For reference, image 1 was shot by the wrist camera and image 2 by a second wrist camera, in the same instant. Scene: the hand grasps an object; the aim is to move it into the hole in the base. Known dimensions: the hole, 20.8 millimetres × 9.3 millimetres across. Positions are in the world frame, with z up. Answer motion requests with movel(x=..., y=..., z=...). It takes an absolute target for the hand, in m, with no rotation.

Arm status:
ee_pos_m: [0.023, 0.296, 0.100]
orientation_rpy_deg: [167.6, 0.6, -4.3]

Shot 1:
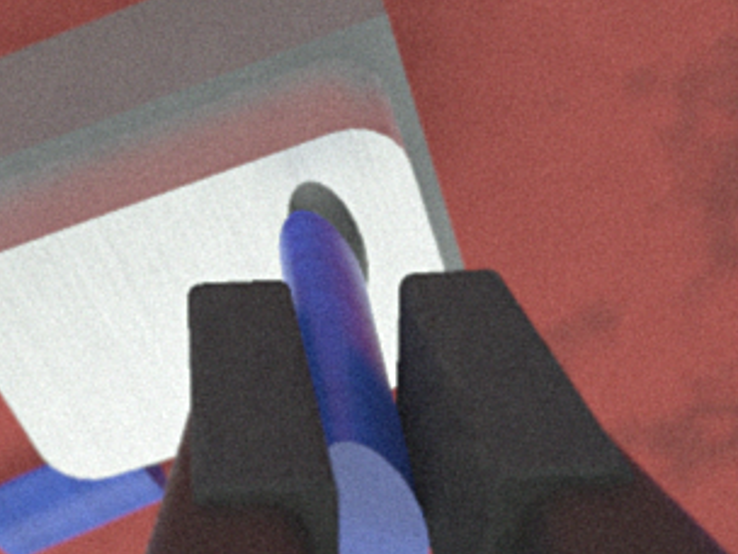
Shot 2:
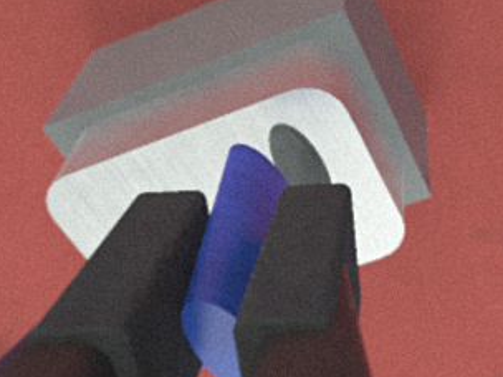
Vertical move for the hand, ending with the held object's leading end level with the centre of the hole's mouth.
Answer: movel(x=0.023, y=0.296, z=0.078)
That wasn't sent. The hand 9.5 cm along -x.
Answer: movel(x=-0.072, y=0.296, z=0.100)
